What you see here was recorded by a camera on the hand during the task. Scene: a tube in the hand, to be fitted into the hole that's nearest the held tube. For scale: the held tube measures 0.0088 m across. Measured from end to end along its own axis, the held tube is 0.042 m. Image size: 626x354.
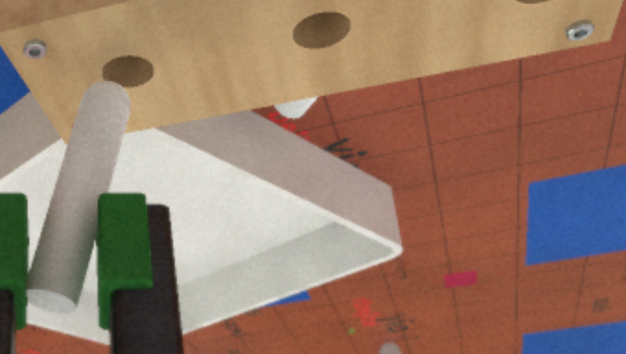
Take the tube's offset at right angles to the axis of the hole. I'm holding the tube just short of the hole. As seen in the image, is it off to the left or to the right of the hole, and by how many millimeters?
To the left, 3.0 mm

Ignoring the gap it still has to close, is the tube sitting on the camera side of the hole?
Yes

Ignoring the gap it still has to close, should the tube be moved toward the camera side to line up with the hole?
No

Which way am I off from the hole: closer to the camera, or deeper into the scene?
Closer to the camera.

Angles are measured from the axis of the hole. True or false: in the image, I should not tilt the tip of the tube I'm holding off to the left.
False

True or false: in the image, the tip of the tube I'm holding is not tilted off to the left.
True

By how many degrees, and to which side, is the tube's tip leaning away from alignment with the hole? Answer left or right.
15 degrees, right
